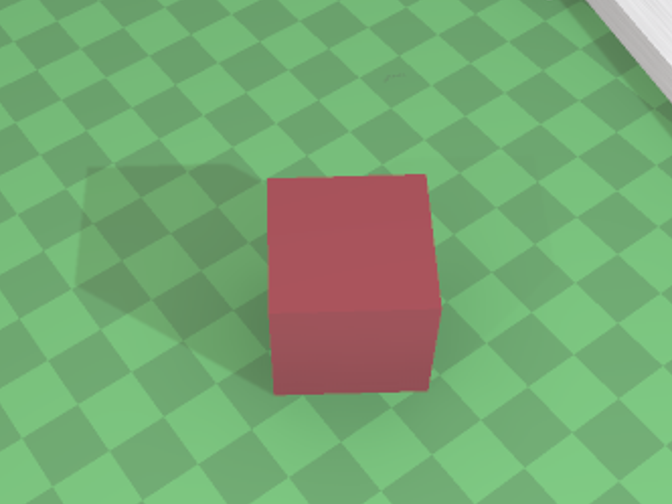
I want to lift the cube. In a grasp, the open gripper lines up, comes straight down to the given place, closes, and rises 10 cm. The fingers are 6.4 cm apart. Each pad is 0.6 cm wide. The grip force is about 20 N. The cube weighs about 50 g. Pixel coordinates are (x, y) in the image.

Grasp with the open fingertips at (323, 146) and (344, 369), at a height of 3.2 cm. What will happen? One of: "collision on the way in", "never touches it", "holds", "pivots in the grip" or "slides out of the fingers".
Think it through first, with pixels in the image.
Way in: clear.
The fingers overlap it by 0.6 cm from their tips.
Width at the pads: 3.8 cm
Once gripped, the pads press on it head-on.
Weight: about 50 g
Center of mass: (348, 286), 0.4 cm horizontally from the middle of where it's gripped
The pads can hold that.
Answer: holds
